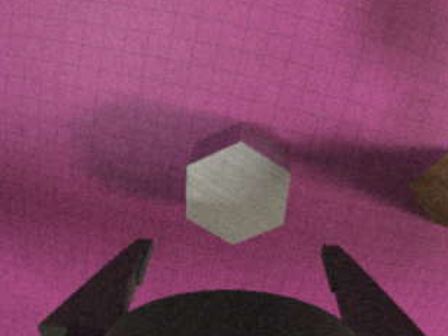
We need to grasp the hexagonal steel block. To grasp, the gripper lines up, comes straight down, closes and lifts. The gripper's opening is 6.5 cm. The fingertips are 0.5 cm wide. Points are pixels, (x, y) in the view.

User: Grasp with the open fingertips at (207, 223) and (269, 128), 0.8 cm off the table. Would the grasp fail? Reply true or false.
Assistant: false
